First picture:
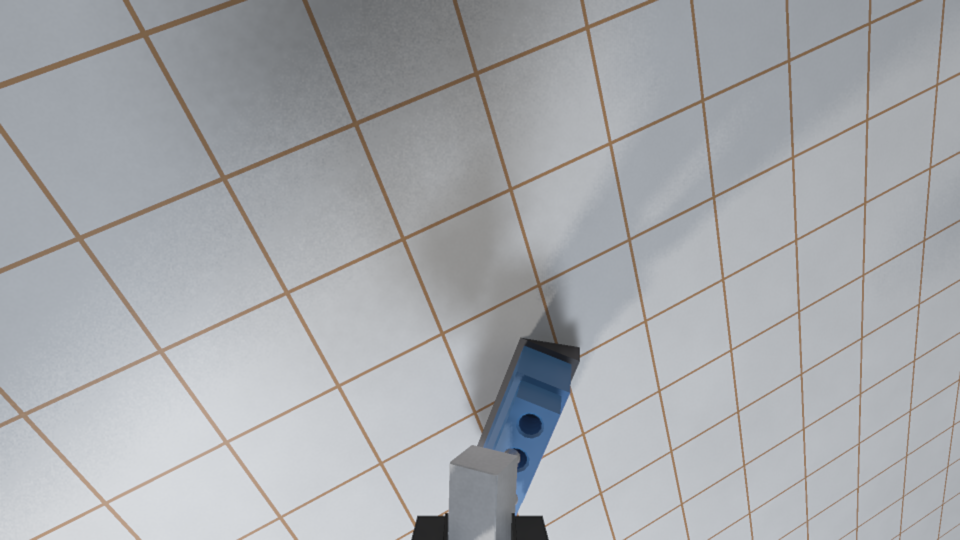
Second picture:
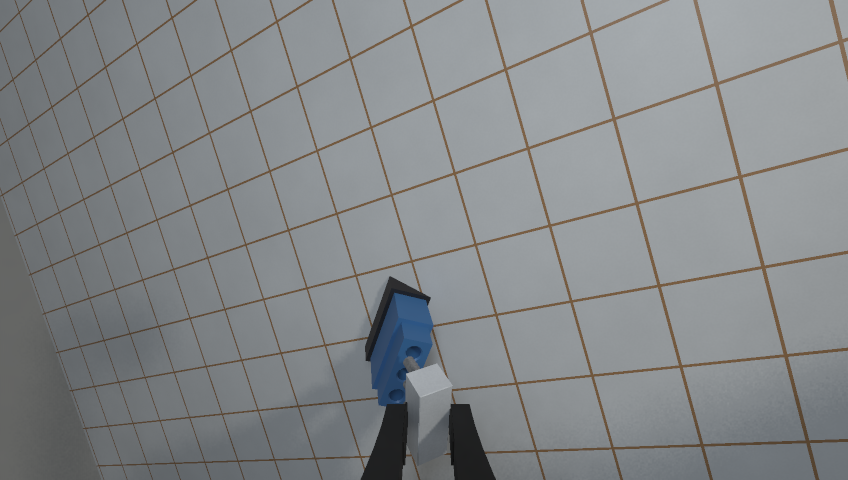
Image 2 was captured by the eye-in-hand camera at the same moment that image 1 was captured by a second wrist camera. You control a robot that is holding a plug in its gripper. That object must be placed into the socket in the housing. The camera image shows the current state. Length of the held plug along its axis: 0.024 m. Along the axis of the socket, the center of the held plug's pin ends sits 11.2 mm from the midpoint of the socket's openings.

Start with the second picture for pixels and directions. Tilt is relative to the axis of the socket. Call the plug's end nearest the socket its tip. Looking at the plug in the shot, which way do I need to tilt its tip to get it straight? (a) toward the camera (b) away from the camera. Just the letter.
b

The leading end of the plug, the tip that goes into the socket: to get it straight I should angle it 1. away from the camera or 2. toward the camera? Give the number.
1

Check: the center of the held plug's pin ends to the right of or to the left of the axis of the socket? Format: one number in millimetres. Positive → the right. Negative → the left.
0.8

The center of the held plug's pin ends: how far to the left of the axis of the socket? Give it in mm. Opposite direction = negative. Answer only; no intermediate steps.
-0.8

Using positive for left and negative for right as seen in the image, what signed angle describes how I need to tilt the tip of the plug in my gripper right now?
-17°

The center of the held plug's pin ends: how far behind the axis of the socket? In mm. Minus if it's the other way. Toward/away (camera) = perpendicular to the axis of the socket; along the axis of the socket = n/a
-5.2

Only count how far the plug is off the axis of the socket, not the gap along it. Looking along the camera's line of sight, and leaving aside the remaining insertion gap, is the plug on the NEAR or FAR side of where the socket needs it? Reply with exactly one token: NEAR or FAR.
NEAR

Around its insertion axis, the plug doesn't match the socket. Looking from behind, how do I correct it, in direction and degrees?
Clockwise by 19°

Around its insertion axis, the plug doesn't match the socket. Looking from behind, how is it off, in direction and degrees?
Counter-clockwise by 19°
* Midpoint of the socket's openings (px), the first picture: [515, 459]
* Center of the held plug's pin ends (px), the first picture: [510, 497]
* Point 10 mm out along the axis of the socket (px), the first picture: [511, 478]
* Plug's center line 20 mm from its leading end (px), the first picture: [478, 532]
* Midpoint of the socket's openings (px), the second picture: [405, 375]
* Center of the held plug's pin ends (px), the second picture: [408, 382]
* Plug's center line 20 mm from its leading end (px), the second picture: [429, 419]
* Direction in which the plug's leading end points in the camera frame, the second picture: [-0.45, -0.41, 0.79]
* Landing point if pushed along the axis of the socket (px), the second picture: [405, 365]
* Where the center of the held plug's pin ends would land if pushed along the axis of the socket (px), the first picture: [514, 475]

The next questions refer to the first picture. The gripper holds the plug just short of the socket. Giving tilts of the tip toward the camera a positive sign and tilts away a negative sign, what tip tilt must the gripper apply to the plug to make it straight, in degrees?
+2°

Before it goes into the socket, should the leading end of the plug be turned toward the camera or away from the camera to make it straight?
toward
